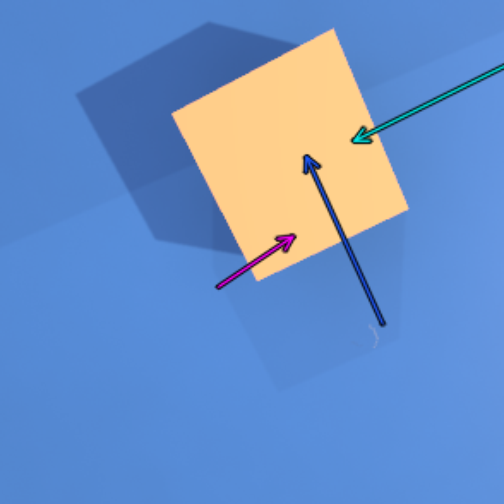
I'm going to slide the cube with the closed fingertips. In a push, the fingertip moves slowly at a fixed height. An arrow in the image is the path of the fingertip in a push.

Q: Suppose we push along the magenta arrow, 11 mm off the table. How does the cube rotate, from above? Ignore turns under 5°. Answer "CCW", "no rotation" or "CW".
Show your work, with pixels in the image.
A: The push goes from (218, 287) to (292, 236).
In the image, it goes mostly right.
The center of mass is at (303, 163). Projected to the push's height, it's at (307, 164).
The push's line passes below the center of mass.
Pushing right, below the center of mass, turns it counterclockwise.
Answer: CCW
